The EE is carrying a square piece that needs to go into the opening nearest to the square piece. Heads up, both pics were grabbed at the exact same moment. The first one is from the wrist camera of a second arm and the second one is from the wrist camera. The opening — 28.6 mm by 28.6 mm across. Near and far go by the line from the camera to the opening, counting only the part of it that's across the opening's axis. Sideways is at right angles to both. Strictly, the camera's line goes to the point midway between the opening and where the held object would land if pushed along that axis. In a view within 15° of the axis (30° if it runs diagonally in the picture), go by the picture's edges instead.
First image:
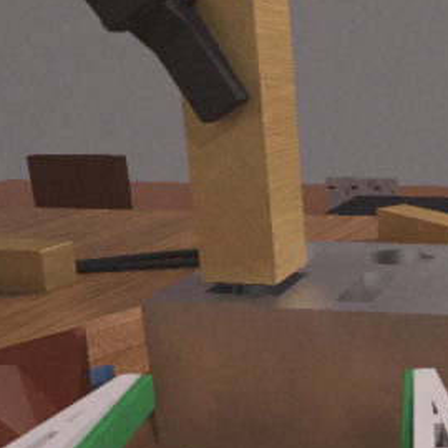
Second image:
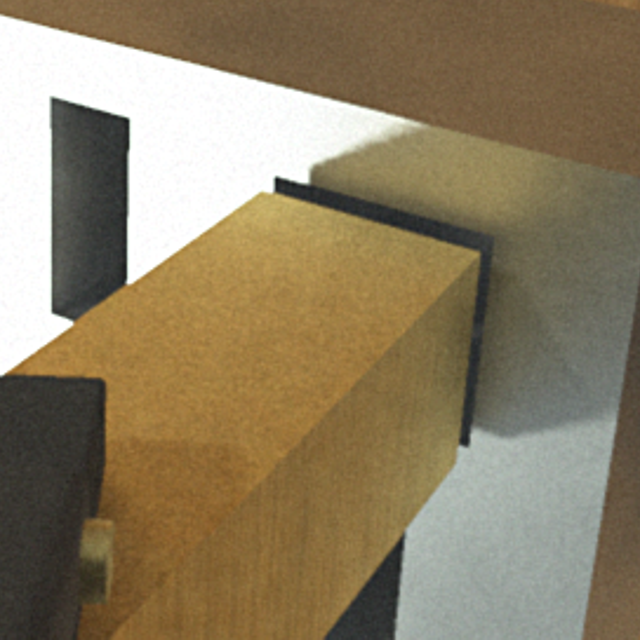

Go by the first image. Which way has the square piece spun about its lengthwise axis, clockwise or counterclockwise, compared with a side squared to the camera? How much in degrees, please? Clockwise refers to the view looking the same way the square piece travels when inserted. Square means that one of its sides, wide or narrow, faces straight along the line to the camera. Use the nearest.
26 degrees clockwise
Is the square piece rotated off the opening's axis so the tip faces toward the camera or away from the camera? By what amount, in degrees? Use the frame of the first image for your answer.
0 degrees
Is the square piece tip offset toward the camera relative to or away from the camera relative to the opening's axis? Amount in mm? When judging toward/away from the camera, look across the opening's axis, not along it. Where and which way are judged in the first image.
0.1 mm away
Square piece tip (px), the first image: (256, 273)
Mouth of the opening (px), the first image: (258, 282)
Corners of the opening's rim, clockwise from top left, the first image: (202, 292), (239, 270), (309, 272), (278, 296)
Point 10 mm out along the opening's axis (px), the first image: (255, 256)
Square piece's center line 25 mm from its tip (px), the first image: (250, 206)
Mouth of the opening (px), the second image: (370, 310)
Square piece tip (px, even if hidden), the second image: (361, 322)
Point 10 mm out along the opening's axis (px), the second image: (333, 346)
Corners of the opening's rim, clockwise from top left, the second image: (273, 174), (494, 236), (469, 448), (262, 375)
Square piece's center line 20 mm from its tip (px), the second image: (279, 401)
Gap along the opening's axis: 3.2 mm
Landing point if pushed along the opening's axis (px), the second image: (372, 311)
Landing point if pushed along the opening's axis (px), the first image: (257, 282)
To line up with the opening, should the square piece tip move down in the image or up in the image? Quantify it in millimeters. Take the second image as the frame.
0.2 mm up
